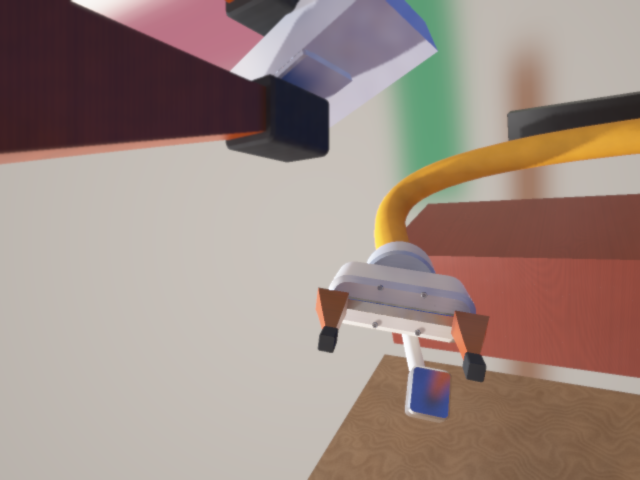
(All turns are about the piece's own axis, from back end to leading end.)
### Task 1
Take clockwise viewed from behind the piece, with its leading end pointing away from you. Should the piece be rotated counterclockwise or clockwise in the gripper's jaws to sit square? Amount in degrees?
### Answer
clockwise, 22°

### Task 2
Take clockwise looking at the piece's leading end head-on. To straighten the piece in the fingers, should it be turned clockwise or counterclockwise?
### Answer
counterclockwise

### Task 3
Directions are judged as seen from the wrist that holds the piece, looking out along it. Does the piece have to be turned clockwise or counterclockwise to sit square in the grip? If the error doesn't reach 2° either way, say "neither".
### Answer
clockwise

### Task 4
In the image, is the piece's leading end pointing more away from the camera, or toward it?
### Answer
away
